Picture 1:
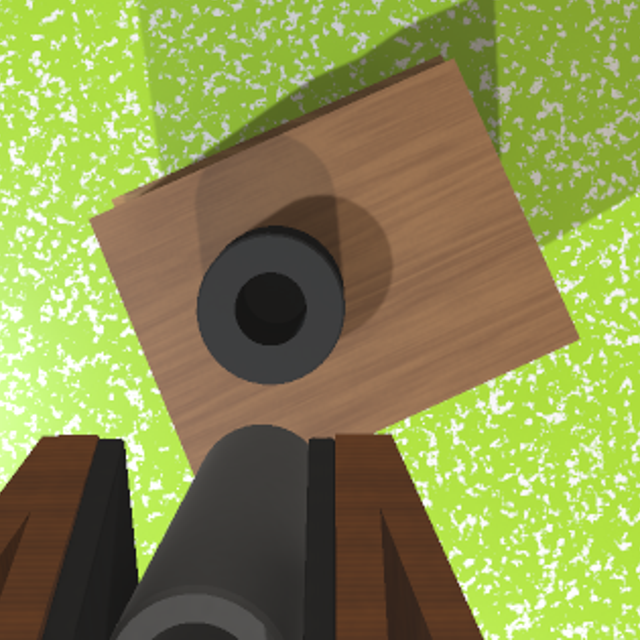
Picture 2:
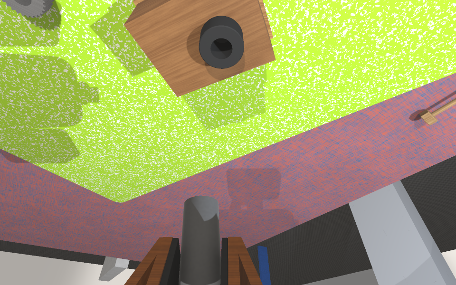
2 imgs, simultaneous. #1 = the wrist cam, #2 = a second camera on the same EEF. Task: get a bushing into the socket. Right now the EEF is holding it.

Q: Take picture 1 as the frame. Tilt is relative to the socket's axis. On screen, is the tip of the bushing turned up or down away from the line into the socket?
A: up
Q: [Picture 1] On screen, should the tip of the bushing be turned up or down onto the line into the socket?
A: down
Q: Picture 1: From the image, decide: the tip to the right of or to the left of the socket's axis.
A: Right
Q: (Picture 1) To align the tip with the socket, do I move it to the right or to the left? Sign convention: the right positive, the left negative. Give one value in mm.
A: -4
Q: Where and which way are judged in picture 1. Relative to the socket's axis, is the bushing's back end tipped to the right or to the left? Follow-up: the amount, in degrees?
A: Left, 3°
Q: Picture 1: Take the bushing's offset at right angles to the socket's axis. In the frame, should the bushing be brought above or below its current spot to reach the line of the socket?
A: Below
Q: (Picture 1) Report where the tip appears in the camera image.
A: (262, 492)
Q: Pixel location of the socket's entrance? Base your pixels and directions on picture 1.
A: (270, 308)
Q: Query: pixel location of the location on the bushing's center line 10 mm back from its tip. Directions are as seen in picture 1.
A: (240, 559)
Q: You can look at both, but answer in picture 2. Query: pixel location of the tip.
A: (201, 204)
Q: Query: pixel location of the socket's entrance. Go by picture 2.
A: (221, 49)
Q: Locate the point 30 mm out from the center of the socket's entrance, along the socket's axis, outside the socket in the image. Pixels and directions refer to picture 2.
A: (220, 85)
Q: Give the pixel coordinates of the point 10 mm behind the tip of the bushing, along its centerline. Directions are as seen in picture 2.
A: (200, 242)
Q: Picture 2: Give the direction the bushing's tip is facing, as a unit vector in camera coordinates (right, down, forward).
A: [-0.07, -0.73, 0.68]
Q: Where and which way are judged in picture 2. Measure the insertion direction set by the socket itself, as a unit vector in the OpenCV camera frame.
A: [-0.01, -0.75, 0.66]
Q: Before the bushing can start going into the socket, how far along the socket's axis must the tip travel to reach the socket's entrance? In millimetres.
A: 81 mm
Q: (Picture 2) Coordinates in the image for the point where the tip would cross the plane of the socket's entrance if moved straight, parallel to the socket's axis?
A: (212, 52)
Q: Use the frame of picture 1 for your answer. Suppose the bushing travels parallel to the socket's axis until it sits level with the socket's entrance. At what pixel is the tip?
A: (300, 295)
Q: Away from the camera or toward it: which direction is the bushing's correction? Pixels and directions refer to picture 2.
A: Toward the camera.
